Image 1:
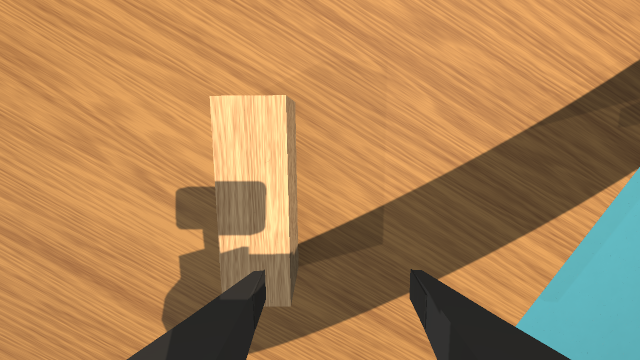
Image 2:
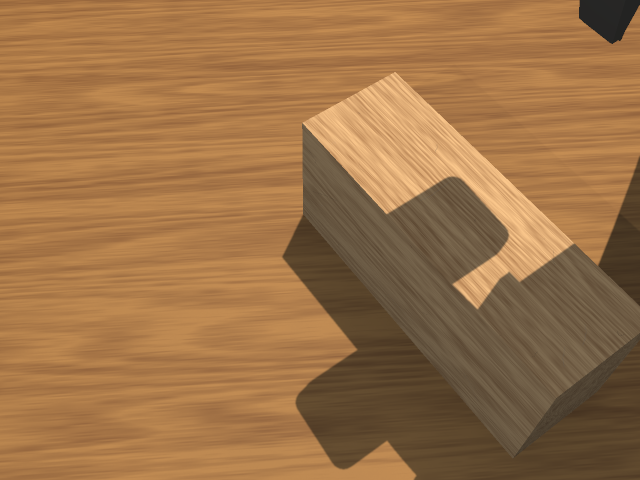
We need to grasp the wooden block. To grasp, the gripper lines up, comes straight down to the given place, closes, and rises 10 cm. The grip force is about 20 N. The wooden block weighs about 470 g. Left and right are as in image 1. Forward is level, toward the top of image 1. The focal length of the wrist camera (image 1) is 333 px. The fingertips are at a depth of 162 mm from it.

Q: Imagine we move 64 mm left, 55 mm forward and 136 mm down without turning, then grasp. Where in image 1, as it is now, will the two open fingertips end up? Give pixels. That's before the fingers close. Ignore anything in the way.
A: (218, 150) and (298, 149)

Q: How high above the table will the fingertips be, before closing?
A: 48 mm

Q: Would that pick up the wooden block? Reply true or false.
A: true
